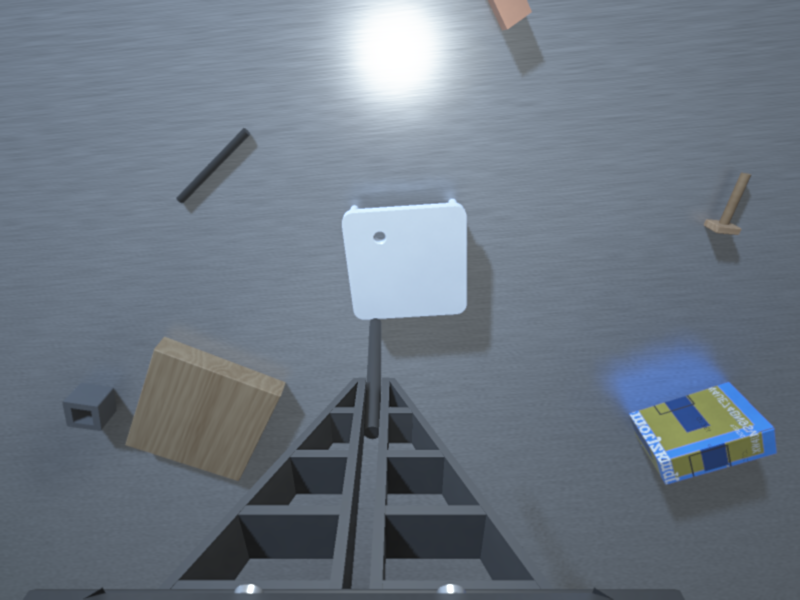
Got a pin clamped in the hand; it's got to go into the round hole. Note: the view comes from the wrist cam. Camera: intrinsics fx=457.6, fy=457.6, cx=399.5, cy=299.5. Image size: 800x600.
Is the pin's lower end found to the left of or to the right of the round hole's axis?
Right
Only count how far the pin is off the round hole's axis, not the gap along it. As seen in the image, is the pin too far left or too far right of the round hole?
Too far right
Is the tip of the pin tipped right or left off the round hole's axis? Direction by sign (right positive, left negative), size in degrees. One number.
-2
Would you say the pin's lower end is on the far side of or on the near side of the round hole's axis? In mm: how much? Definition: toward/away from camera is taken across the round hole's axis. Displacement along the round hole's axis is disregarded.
2.5 mm to the far side
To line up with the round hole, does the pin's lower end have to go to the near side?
Yes
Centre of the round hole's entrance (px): (379, 237)
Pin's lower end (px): (375, 323)
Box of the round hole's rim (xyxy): [374, 232, 385, 243]
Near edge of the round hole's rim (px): (380, 232)
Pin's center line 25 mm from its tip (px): (374, 359)
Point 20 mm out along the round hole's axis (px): (378, 251)
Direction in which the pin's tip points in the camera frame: [-0.03, -0.48, 0.88]
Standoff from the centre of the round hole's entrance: 89.8 mm
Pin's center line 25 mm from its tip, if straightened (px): (372, 359)
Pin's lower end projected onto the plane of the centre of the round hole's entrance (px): (382, 242)
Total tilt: 2°
